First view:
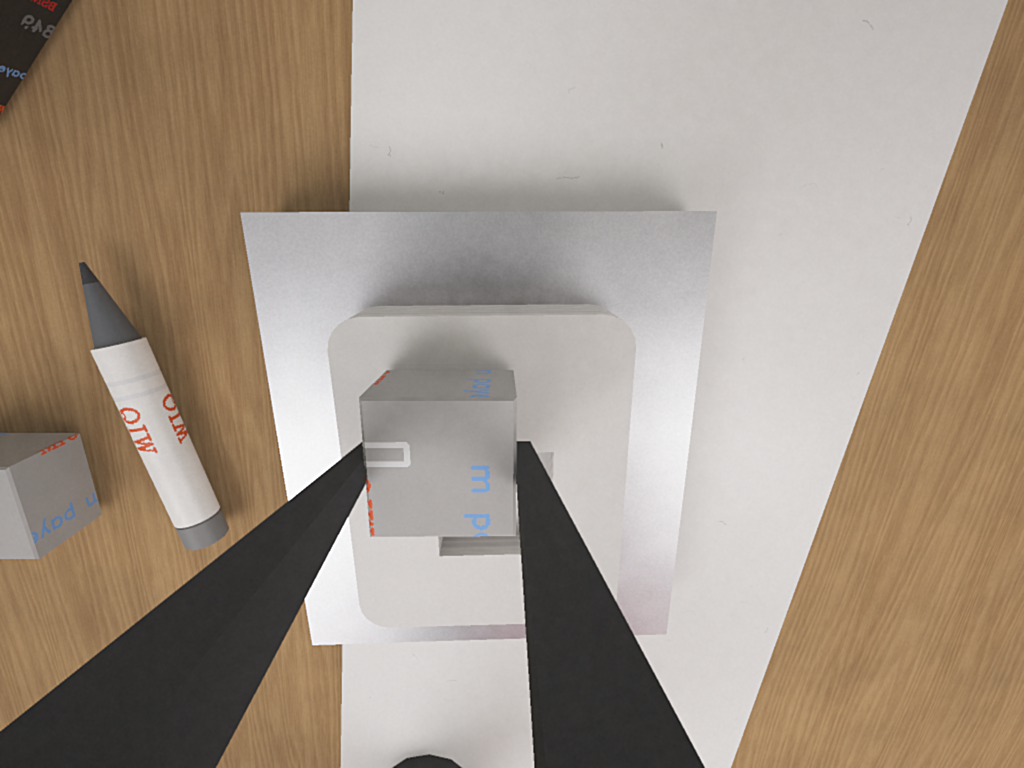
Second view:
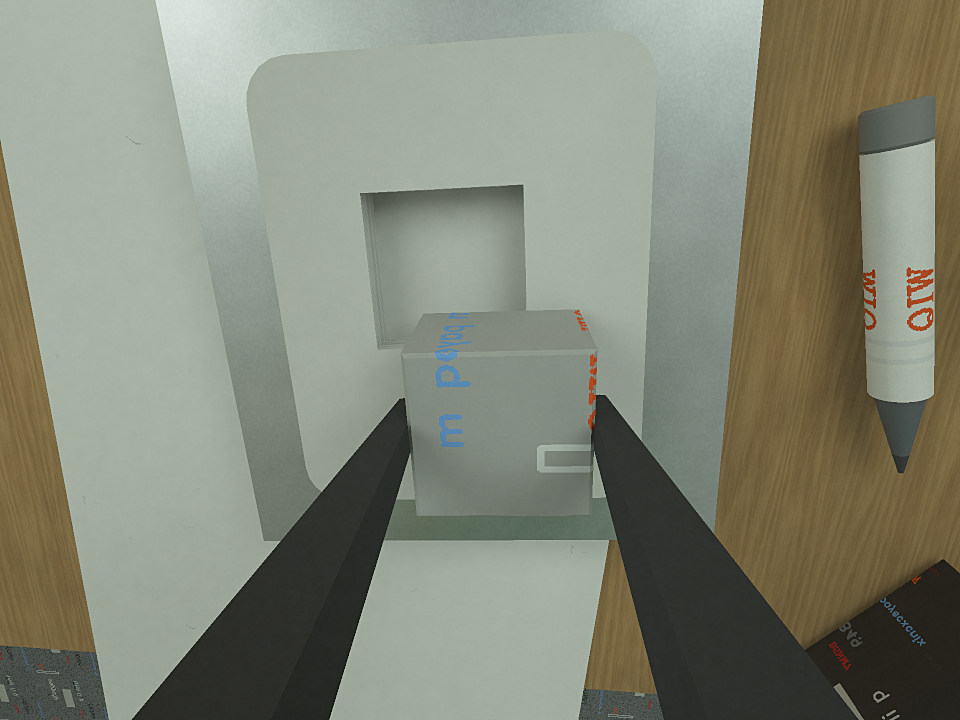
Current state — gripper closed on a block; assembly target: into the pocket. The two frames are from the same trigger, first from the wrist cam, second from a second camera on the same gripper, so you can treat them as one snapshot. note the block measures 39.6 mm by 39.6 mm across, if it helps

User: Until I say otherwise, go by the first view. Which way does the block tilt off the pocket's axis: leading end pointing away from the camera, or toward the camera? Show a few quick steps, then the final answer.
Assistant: If it were straight, the block would be seen about 23° from end-on
It's seen about 21° from end-on
Its rear end leans 23 - 21 = 2° toward the camera, so its leading end points away from the camera
Answer: away
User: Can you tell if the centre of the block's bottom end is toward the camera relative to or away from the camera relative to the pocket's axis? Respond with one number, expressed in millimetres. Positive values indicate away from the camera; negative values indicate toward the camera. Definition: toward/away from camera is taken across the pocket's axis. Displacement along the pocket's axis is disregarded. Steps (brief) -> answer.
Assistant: Leading end at (452,428), pocket at (494,505)
Gap along the axis ≈ 1.3 mm
Pushed straight in, it lands at (452,427)
Its miss has a component of 75.2 px toward the camera
Scale that way ≈ 2.66 px/mm
Offset = 75.2 / 2.66 = 28.3 mm
Answer: -28.3
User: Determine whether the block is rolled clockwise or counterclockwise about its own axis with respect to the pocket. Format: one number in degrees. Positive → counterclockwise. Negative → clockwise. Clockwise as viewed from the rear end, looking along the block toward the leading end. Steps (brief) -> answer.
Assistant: Across its leading end, its midline runs from (393,428) to (510,428)
Matched to the pocket, that would run from (393,429) to (510,427)
So it's rolled about 1° clockwise
Answer: -1
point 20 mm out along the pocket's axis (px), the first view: (494,541)
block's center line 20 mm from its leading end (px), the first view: (445,452)
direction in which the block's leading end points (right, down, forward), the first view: [-0.02, -0.25, 0.97]
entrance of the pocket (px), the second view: (446,271)
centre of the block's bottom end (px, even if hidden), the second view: (502,381)
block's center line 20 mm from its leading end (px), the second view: (501,415)
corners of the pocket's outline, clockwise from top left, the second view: (359,193), (523,184), (527,345), (377,349)
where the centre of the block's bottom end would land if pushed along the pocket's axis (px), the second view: (502,380)
